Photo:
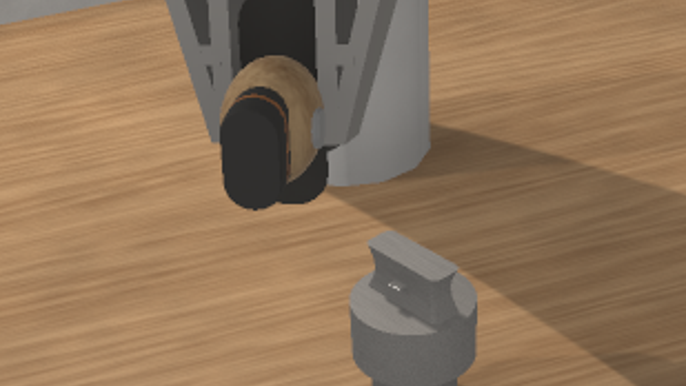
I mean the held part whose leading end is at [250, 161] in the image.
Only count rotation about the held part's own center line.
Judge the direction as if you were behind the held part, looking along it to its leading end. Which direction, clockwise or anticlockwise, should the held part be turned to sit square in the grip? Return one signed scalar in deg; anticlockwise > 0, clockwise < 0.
-0.8
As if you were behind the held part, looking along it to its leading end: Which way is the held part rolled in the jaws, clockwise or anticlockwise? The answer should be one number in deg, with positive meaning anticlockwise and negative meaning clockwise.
0.8
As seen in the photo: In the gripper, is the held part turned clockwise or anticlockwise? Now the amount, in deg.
Clockwise, 0.8 deg
